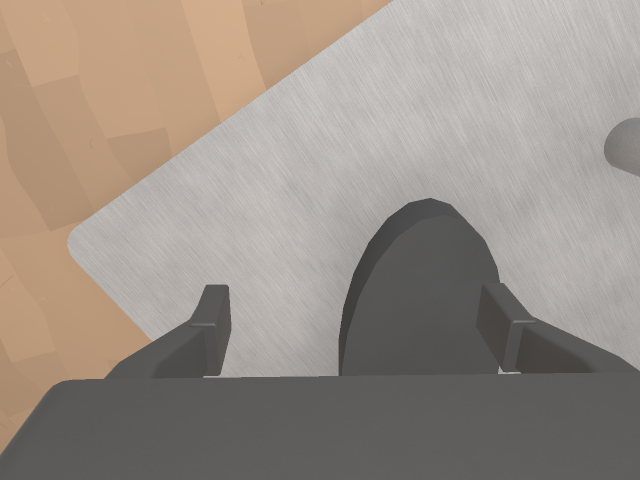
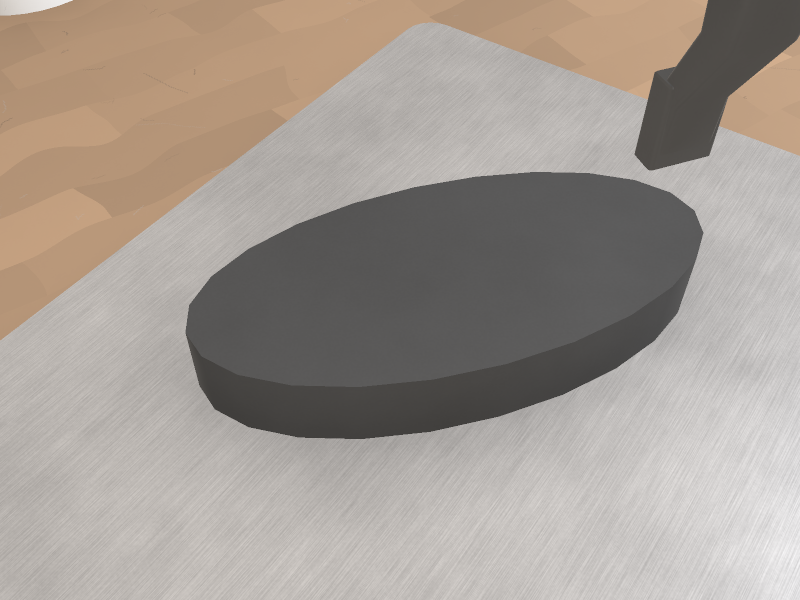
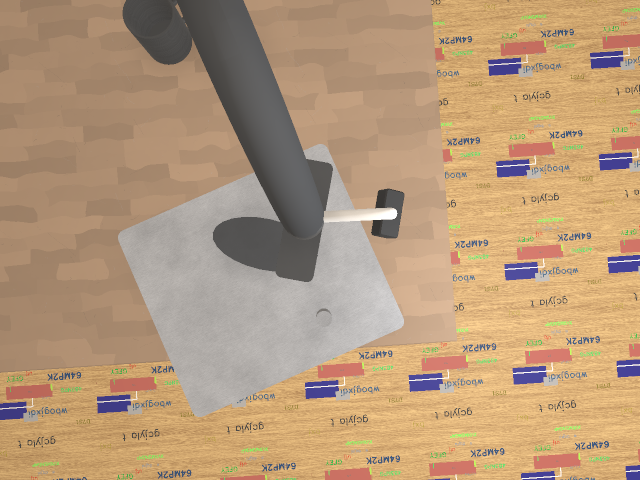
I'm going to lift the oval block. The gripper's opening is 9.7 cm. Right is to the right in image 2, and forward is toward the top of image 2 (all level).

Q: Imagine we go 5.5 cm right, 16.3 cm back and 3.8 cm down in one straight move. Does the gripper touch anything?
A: No
